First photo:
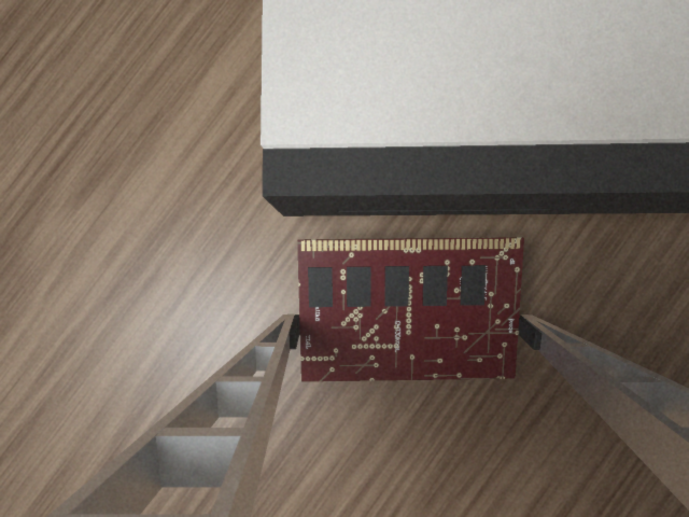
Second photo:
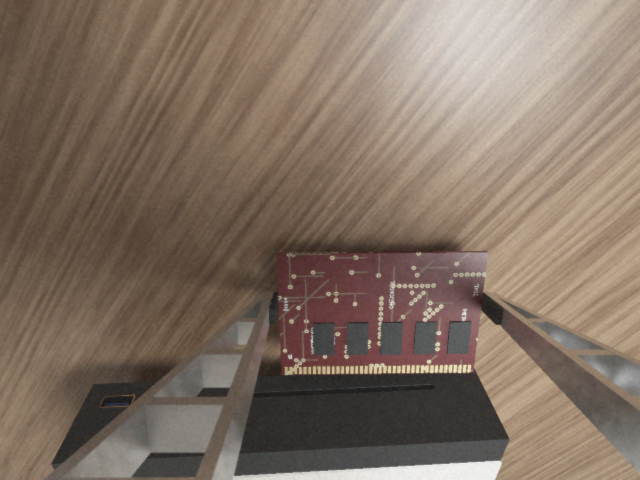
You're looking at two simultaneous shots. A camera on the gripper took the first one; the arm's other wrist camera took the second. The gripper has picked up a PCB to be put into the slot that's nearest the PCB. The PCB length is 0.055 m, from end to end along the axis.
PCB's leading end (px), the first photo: [410, 238]
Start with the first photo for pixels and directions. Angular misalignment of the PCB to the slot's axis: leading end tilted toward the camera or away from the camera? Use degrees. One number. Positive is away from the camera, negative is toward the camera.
-14
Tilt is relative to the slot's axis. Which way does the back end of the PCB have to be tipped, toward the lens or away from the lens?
Toward the lens
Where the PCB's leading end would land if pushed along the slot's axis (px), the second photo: [375, 388]
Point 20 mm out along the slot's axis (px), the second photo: [343, 358]
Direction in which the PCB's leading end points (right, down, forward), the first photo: [-0.01, -0.99, -0.17]
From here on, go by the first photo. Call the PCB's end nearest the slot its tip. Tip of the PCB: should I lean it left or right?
Left.
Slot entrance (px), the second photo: [341, 390]
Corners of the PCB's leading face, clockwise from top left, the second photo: [286, 372], [467, 370], [468, 373], [286, 375]
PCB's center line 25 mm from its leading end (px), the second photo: [379, 320]
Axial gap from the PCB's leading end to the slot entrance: 10.1 mm
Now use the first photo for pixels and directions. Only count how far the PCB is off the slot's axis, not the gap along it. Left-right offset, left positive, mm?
14.9 mm
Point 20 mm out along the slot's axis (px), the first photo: [453, 265]
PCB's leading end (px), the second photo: [377, 372]
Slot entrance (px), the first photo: [452, 210]
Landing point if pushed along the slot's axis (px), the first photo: [410, 210]
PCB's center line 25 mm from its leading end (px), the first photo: [409, 305]
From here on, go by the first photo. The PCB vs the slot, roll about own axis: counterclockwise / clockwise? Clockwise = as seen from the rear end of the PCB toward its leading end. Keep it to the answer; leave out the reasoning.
Clockwise
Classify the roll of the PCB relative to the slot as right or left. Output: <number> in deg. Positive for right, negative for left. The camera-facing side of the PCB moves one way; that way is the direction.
3
